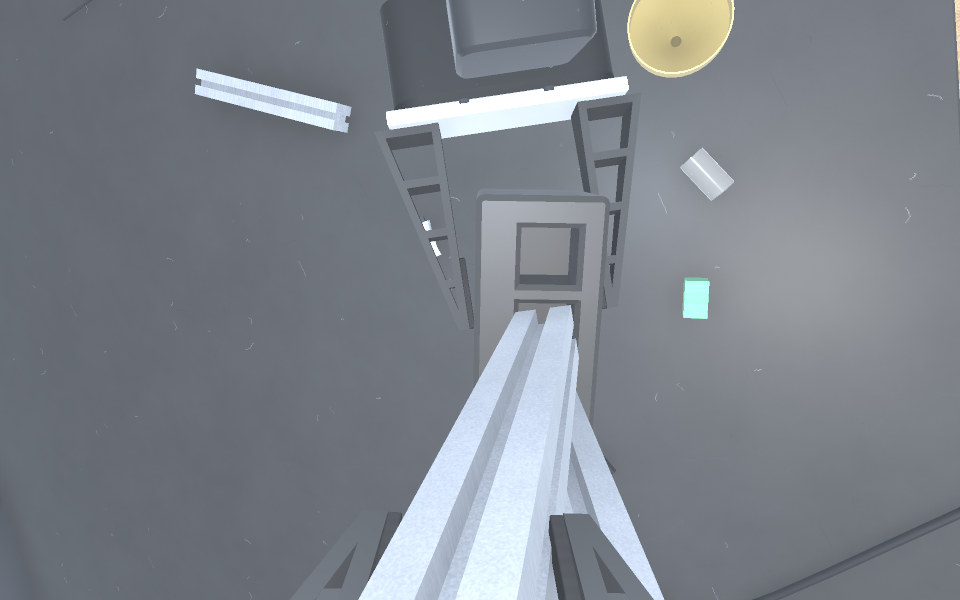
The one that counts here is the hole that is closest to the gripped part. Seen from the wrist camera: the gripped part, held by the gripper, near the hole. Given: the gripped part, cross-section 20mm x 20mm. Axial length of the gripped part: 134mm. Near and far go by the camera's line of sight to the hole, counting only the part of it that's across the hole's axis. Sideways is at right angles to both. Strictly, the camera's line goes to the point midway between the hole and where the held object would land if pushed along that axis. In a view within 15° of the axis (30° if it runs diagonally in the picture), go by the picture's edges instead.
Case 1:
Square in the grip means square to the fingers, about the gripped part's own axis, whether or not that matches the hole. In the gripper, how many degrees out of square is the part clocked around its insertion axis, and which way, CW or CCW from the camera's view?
11.9° CCW

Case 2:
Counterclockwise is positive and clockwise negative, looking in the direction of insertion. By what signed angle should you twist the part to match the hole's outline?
-11.9°

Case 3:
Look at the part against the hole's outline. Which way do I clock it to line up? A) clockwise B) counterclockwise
A

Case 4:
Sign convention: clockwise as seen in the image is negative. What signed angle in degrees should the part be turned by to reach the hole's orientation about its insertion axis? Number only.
-11.9

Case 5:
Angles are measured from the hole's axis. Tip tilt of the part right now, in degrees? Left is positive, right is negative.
-11.3°

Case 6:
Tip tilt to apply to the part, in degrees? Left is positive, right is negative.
+11.3°

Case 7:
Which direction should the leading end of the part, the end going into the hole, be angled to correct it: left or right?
left
